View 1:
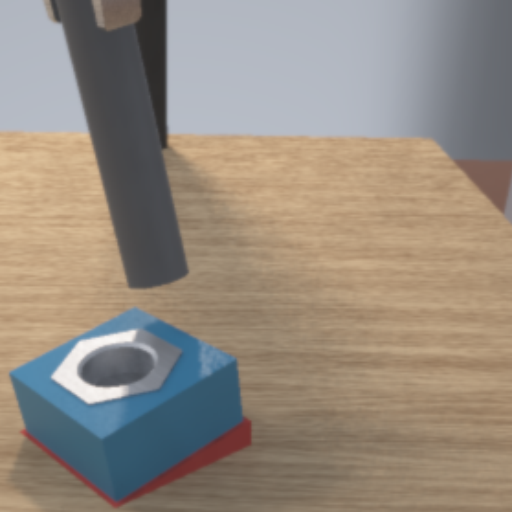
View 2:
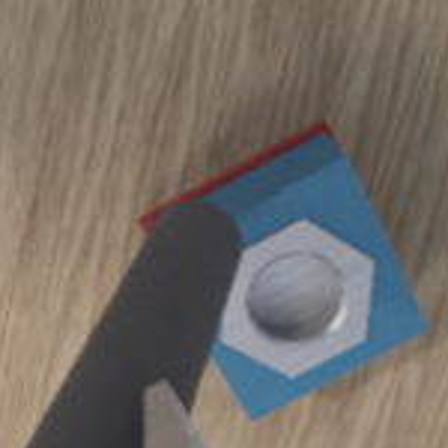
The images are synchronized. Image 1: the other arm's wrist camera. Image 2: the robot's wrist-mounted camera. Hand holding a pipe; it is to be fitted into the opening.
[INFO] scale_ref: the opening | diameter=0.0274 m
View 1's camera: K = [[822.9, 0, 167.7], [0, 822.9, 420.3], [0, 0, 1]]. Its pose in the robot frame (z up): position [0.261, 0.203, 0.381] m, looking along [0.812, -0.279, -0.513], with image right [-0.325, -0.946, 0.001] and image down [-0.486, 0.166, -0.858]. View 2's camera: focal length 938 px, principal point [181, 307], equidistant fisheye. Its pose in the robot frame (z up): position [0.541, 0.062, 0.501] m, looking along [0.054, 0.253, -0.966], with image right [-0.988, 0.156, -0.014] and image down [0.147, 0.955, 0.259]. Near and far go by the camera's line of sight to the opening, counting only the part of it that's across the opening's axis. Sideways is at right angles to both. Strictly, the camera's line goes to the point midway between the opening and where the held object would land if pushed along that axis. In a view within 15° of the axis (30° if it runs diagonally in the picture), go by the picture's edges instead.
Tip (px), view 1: [158, 278]
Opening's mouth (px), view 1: [117, 363]
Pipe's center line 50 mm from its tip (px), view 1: [127, 146]
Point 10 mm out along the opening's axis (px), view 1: [112, 340]
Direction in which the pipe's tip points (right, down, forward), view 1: [0.22, 0.90, 0.38]
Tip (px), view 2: [196, 244]
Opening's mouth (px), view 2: [297, 301]
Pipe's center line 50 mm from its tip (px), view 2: [156, 335]
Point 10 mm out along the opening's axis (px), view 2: [304, 315]
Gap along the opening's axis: 14.7 mm
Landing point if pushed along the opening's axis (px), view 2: [192, 226]
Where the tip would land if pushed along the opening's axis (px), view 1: [163, 312]
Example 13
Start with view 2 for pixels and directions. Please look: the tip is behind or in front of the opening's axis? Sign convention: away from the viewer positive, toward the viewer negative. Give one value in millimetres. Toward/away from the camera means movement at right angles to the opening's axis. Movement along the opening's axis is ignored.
-32.2
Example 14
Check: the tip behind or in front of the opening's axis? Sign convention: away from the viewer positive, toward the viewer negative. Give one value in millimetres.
-32.2
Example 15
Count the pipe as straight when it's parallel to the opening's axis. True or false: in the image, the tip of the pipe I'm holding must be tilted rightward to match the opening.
False
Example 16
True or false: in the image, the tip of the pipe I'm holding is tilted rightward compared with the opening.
True
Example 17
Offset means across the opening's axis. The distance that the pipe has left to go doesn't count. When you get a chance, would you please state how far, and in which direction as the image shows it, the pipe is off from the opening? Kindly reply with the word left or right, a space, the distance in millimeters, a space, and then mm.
left 20.3 mm
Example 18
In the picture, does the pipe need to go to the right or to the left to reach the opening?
It needs to go to the right.
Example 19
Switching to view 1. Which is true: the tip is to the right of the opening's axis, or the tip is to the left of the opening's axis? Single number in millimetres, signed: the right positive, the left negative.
+21.1
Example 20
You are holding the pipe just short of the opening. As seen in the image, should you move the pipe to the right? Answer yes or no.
No
